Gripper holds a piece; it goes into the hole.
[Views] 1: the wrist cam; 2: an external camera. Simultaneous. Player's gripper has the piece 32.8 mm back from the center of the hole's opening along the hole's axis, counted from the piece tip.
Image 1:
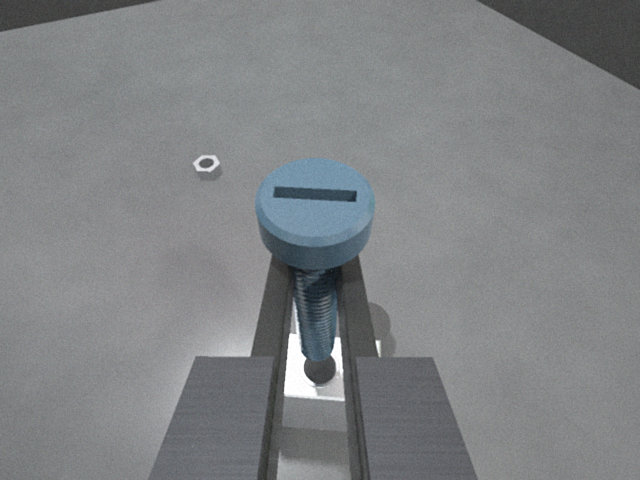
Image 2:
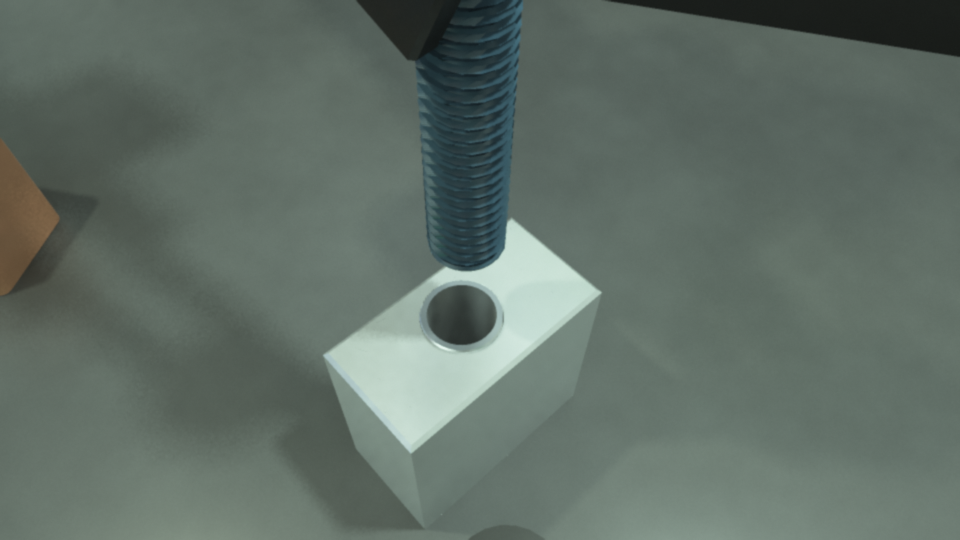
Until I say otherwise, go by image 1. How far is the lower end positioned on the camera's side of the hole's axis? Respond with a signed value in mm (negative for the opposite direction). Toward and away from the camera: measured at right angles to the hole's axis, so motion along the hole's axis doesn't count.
0
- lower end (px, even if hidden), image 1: (316, 344)
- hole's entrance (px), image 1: (319, 367)
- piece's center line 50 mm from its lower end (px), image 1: (316, 297)
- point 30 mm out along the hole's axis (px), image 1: (320, 346)
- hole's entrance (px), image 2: (461, 314)
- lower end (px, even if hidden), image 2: (466, 241)
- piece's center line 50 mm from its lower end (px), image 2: (466, 86)
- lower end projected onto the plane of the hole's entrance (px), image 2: (466, 309)
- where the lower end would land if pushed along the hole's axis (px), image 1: (316, 366)
